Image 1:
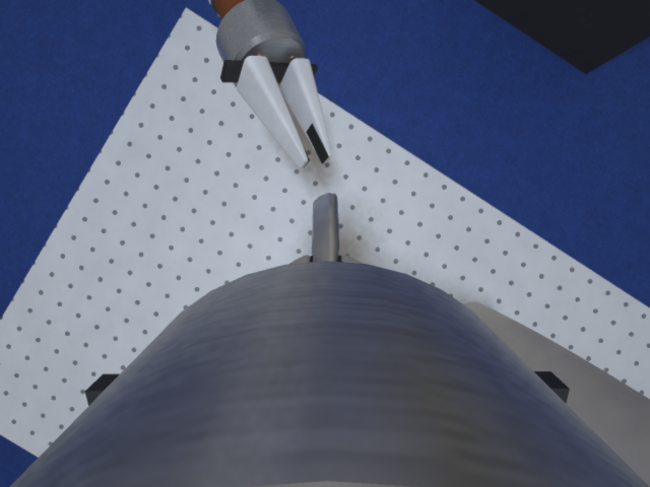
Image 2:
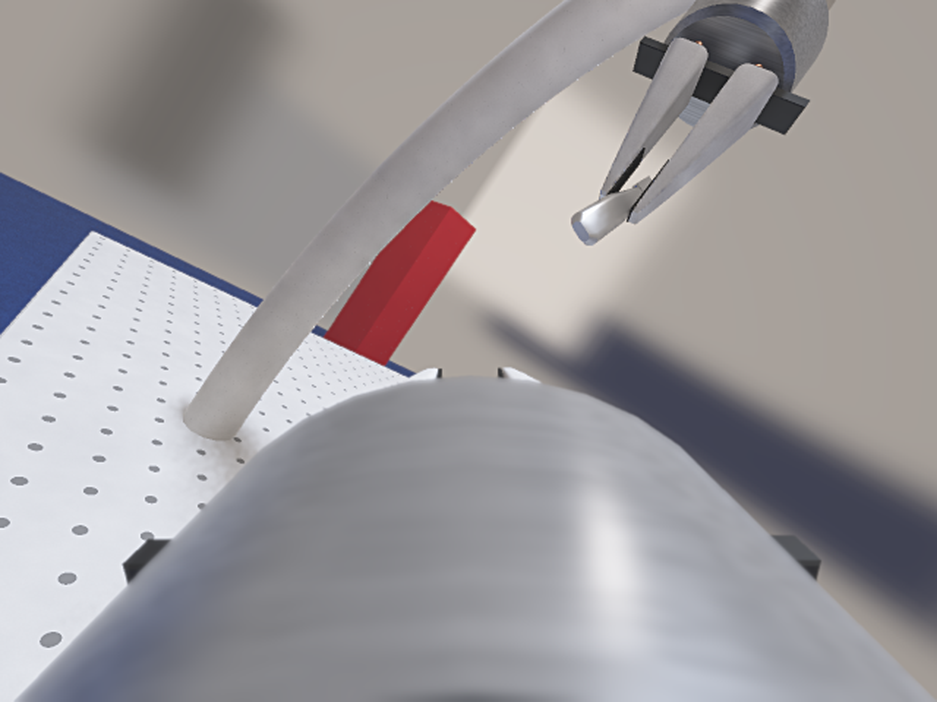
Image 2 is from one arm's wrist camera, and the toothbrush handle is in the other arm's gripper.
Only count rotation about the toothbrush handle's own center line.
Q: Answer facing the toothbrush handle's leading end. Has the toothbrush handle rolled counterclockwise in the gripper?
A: no

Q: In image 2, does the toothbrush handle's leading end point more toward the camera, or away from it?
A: toward

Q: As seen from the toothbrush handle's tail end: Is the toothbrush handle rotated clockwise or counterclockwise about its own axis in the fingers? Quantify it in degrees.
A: counterclockwise, 29°

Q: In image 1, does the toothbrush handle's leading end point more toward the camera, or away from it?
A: away
